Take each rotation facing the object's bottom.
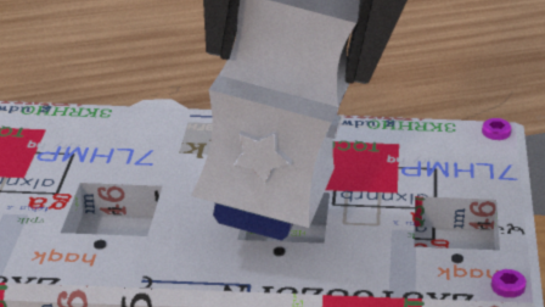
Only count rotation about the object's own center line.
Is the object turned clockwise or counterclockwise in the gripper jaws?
Counterclockwise
